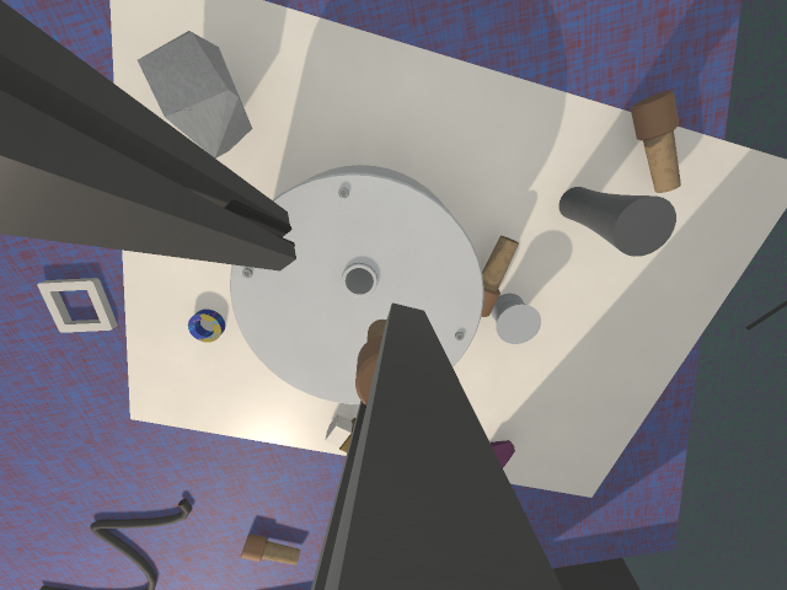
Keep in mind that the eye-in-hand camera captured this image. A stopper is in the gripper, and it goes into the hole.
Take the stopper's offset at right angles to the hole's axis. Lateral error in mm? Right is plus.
11.5 mm
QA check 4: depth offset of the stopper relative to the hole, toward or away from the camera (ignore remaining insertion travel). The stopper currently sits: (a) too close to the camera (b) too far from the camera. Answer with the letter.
b
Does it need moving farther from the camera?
No.
